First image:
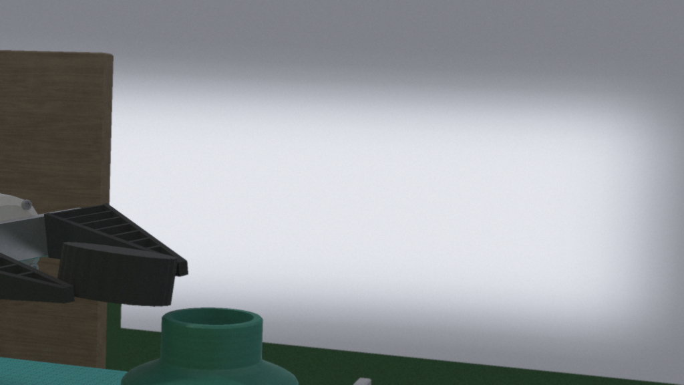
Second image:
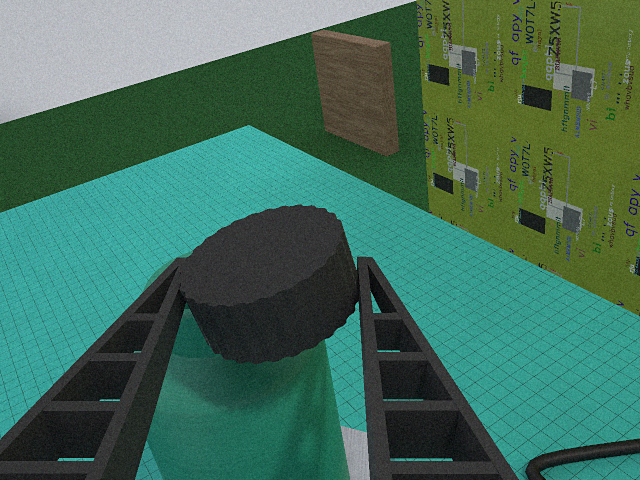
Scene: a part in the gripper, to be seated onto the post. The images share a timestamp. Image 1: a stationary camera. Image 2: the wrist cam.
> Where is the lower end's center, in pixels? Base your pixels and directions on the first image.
(114, 297)
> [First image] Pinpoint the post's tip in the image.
(212, 316)
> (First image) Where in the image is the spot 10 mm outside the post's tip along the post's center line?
(213, 291)
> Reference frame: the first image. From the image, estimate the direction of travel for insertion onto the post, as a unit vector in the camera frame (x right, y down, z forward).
[-0.04, 1.00, 0.07]
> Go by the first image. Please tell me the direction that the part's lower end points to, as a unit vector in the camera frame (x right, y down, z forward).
[-0.15, 0.99, -0.02]
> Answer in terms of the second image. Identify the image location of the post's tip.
(203, 277)
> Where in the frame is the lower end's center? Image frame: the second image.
(282, 305)
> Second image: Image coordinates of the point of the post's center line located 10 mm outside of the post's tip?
(195, 251)
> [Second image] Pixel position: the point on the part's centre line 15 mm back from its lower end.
(264, 261)
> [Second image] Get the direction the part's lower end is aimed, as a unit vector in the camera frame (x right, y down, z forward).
[0.28, 0.82, 0.50]
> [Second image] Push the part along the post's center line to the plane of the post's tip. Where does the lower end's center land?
(285, 321)
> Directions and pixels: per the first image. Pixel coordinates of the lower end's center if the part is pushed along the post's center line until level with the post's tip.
(113, 311)
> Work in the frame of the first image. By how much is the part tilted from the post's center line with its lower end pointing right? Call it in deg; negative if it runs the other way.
-6.8
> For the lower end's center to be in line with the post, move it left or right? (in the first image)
right
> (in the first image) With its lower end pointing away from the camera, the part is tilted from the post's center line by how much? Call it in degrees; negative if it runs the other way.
-4.4
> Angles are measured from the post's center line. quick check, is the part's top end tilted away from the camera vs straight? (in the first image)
yes
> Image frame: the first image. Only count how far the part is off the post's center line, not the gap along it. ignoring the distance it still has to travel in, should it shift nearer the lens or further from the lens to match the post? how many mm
nearer the lens, 8.1 mm
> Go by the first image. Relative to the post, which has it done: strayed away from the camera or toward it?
away
